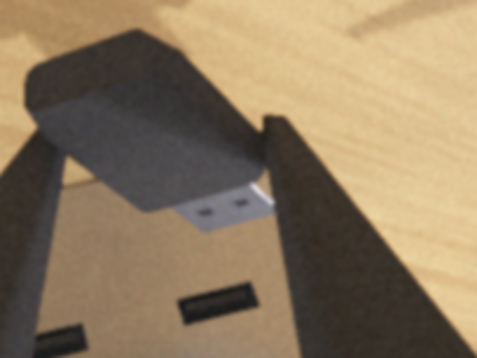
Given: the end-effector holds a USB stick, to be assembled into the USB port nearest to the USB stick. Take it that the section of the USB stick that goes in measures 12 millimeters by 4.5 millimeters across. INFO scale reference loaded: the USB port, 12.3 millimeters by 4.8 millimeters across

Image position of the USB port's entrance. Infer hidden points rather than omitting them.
(218, 303)
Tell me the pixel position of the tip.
(241, 208)
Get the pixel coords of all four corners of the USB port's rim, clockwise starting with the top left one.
(175, 299), (251, 280), (261, 307), (183, 326)
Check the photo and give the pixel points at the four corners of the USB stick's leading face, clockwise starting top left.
(201, 204), (279, 182), (282, 212), (202, 234)
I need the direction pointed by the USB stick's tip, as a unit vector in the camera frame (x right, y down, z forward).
[0.48, 0.50, 0.72]
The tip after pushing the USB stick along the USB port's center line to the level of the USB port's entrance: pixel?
(231, 302)
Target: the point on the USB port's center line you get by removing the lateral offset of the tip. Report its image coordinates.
(226, 209)
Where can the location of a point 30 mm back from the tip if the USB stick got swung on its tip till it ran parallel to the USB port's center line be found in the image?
(256, 60)
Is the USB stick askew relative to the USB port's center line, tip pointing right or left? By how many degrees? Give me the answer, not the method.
Right, 28°
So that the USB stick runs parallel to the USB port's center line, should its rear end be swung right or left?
Right
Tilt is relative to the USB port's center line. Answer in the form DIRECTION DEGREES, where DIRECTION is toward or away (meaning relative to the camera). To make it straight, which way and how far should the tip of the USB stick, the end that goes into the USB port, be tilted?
toward 13
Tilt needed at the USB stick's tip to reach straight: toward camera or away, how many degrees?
Toward, 13°
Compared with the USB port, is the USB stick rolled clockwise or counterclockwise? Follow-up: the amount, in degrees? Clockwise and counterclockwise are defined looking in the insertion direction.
Clockwise, 16°
